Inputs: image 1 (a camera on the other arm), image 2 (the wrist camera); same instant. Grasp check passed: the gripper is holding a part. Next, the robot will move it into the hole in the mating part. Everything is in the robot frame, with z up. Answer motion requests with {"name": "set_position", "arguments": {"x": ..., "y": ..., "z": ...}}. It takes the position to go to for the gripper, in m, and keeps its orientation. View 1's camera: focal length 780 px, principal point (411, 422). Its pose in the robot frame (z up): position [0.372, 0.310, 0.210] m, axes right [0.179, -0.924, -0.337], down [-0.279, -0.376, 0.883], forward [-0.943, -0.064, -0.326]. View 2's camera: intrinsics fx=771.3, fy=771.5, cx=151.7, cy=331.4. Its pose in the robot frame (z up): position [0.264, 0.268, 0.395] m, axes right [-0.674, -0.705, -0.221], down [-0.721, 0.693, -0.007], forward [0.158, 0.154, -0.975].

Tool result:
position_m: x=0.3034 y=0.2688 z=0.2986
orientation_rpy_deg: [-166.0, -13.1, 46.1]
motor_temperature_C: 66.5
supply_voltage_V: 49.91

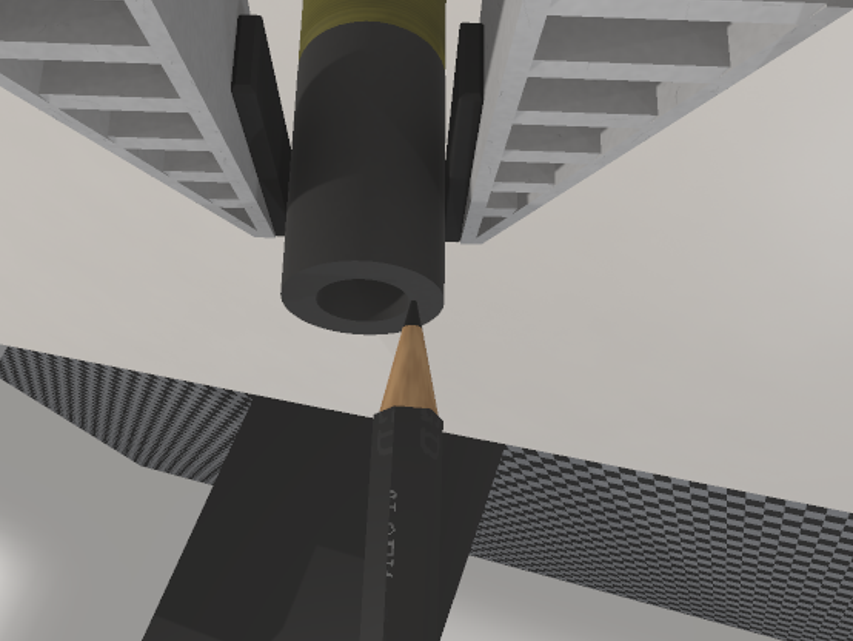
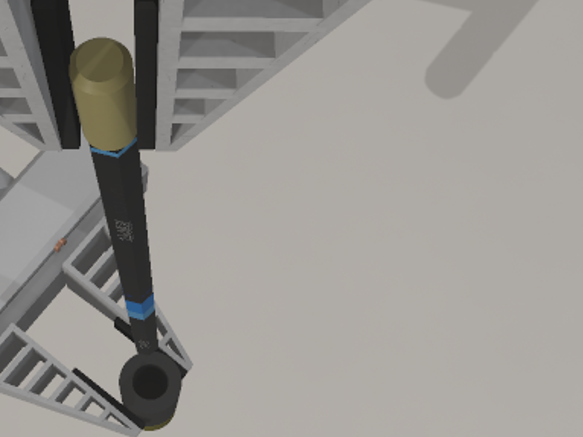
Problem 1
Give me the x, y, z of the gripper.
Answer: x=0.3034 y=0.2688 z=0.2986
